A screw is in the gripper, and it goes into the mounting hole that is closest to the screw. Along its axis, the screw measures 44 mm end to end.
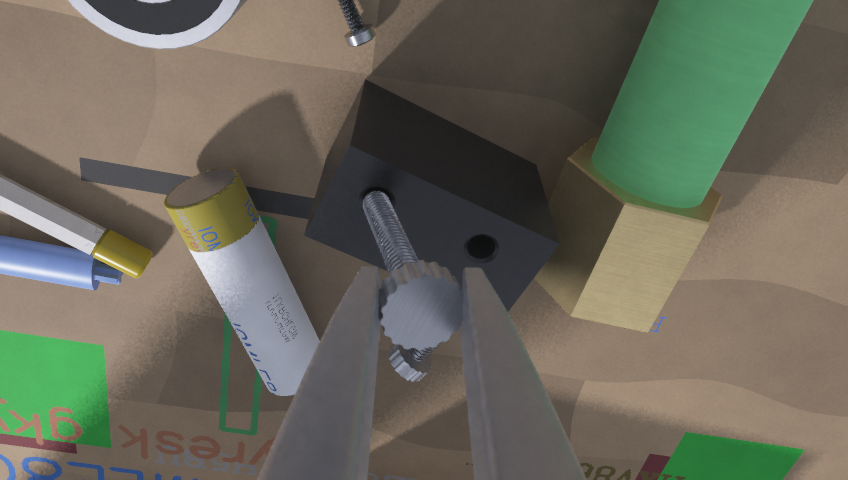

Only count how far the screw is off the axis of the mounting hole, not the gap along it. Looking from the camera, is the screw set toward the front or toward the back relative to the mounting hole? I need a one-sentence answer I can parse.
It is set toward the front.
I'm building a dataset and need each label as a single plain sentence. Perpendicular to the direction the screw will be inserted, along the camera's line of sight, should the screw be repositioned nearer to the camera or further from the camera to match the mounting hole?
It should be repositioned further from the camera.
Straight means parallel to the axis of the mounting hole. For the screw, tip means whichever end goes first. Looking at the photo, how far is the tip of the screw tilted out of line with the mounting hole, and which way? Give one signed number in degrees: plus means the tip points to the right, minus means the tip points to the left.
-13.4°
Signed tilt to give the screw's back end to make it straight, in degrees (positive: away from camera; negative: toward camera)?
+7.0°
